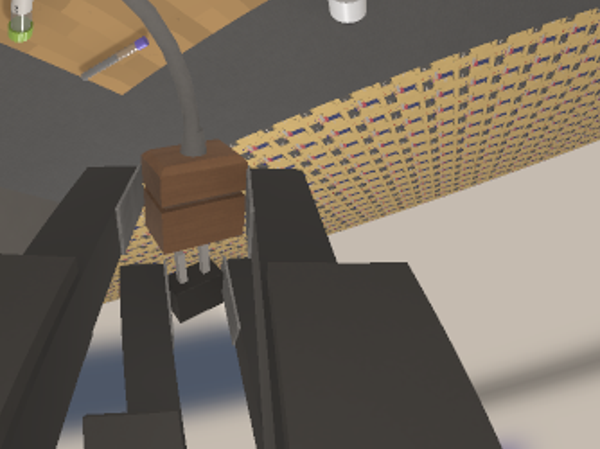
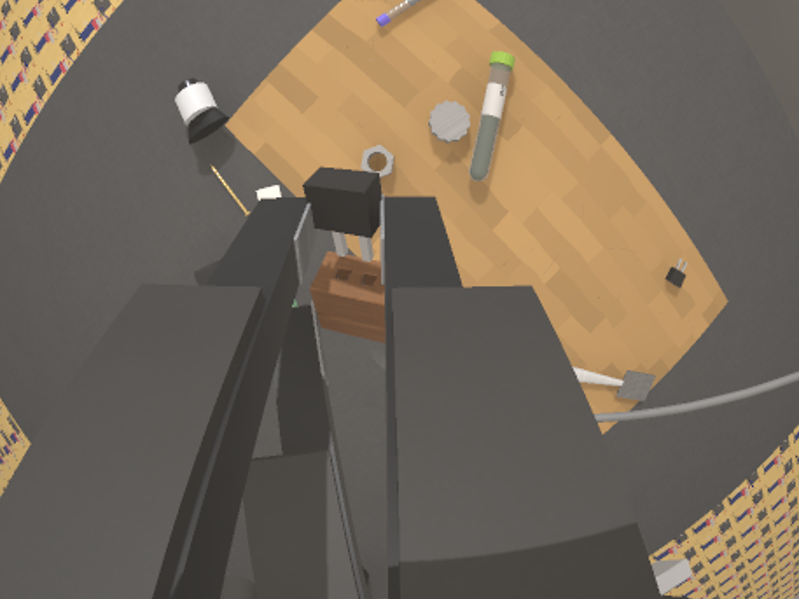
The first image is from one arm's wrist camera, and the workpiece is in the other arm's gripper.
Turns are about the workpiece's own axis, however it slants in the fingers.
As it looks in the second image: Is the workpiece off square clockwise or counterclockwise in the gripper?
clockwise
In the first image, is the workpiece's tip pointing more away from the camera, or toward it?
toward
